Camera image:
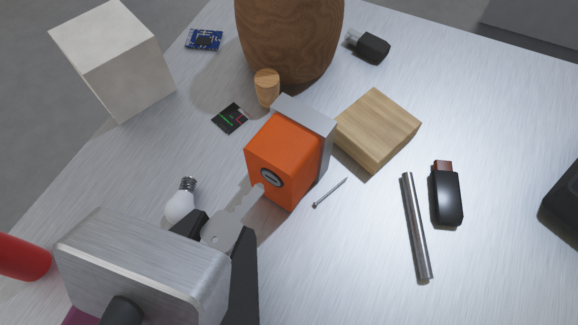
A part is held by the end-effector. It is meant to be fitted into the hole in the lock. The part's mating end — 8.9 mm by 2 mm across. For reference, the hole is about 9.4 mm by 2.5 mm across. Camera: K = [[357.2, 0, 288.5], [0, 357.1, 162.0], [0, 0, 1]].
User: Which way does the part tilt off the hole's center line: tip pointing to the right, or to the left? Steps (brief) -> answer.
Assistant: Tip at (262, 184)
30 mm back along its center line: (231, 220)
If it were straight, that would be at (232, 221)
The difference has a component of 1.5 px to the left
At about 1.64 px/mm, that's 1.5 / 1.64 = 0.9 mm
Its tail end leans asin(0.9 / 30) = 2° that way, so its tip points to the right
Final answer: right

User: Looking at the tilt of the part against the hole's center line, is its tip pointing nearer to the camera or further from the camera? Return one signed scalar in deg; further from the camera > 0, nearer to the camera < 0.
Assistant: -4

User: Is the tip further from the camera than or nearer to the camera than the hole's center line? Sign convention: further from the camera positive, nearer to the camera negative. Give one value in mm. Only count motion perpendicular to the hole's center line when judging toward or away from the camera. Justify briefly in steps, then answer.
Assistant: Tip at (262, 184), hole at (271, 178)
Gap along the axis ≈ 6.3 mm
Pushed straight in, it lands at (267, 177)
Its miss has a component of 0.7 px further from the camera
Scale that way ≈ 0.51 px/mm
Offset = 0.7 / 0.51 = 1.4 mm
Final answer: 1.4

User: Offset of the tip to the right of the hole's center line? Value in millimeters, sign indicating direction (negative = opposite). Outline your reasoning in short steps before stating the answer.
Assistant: Tip at (262, 184), hole at (271, 178)
Gap along the axis ≈ 6.3 mm
Pushed straight in, it lands at (267, 177)
Its miss has a component of 3.4 px to the left
Scale that way ≈ 1.55 px/mm
Offset = 3.4 / 1.55 = 2.2 mm
Final answer: -2.2

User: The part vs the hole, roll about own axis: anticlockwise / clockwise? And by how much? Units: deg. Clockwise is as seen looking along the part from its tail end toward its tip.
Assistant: Unclear from this view: probably between 14 deg clockwise and 20 deg anticlockwise. I'd look again from closer, or from another side.
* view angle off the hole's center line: 71 deg
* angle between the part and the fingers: 17 deg
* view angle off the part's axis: 76 deg
